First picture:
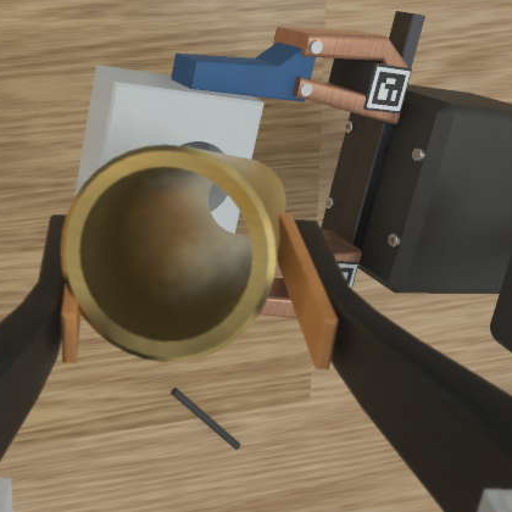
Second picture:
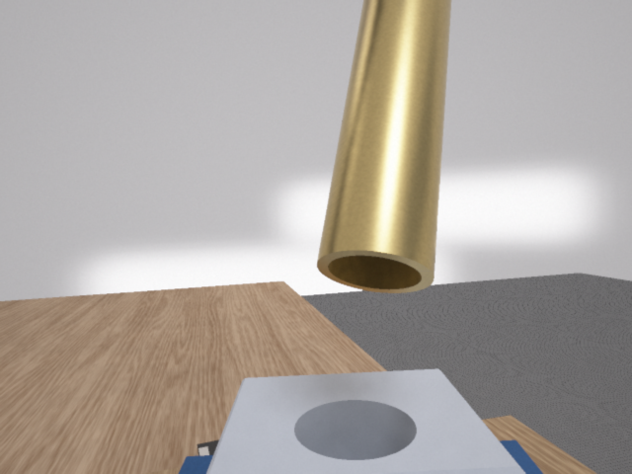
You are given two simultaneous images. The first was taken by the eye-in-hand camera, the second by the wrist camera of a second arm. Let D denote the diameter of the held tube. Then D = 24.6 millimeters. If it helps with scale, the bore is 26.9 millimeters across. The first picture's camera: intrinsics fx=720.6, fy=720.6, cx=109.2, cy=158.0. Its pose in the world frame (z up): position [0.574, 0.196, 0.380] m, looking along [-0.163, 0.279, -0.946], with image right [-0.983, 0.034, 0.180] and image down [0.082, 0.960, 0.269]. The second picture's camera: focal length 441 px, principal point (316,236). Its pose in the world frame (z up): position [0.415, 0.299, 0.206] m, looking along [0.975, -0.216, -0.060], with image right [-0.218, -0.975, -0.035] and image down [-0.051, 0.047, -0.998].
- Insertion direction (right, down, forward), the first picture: [-0.18, -0.28, 0.94]
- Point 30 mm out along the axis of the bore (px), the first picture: (223,210)
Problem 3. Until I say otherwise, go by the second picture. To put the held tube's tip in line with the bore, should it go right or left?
Left
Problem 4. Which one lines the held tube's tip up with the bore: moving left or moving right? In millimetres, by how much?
5.3 mm left
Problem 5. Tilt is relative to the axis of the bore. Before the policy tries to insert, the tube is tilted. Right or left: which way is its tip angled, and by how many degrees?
Left, 9 degrees
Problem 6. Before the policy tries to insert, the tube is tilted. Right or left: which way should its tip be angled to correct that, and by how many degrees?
Right, 9 degrees
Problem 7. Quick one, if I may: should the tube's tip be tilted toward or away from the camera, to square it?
Away
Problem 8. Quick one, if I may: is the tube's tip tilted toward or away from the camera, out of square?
Toward
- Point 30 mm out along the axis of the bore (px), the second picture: (349,292)
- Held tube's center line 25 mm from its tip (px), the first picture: (235,205)
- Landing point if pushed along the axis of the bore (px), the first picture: (206,166)
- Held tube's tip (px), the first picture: (242,200)
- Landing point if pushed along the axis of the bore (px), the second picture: (379,431)
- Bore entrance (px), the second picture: (354,426)
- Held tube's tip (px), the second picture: (374,273)
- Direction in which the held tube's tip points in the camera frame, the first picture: [0.25, 0.01, 0.97]
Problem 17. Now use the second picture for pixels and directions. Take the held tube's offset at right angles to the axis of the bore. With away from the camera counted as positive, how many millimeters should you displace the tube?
2.6 mm
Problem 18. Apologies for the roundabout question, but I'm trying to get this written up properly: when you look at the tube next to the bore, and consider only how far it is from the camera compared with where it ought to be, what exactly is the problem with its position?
It's too close to the camera
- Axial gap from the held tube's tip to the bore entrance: 34.3 mm
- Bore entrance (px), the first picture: (194,180)
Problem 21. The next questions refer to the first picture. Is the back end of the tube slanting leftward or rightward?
It slants leftward.
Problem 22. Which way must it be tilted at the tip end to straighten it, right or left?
left
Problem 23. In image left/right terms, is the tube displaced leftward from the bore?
No
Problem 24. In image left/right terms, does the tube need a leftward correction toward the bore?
Yes
